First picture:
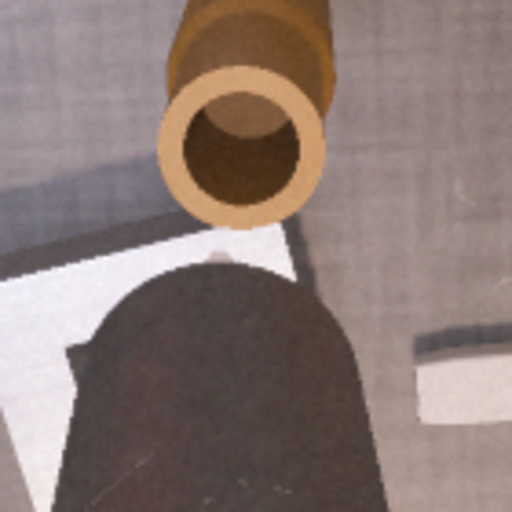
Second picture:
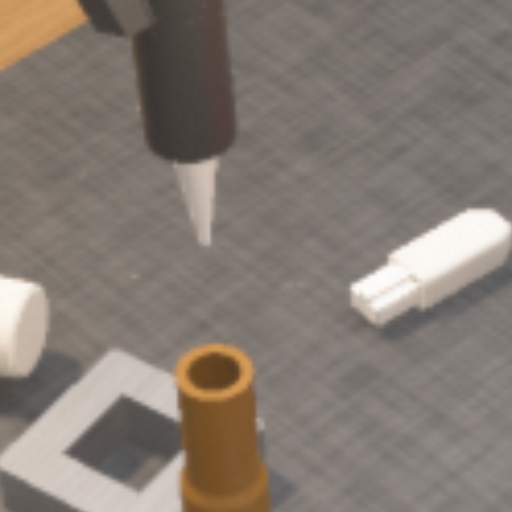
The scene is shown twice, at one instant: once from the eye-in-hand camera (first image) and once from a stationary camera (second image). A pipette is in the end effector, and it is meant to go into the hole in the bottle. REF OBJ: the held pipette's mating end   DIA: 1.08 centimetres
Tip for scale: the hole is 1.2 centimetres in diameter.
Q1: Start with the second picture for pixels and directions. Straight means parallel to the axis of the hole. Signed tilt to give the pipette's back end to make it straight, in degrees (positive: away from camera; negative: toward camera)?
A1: +2°
